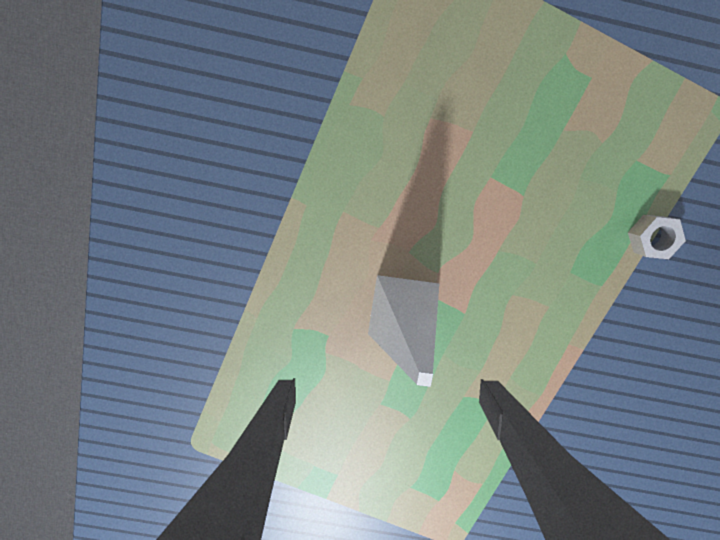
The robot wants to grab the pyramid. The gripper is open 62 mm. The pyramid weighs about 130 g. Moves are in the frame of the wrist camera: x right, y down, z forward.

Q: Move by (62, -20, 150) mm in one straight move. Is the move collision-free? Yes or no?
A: Yes
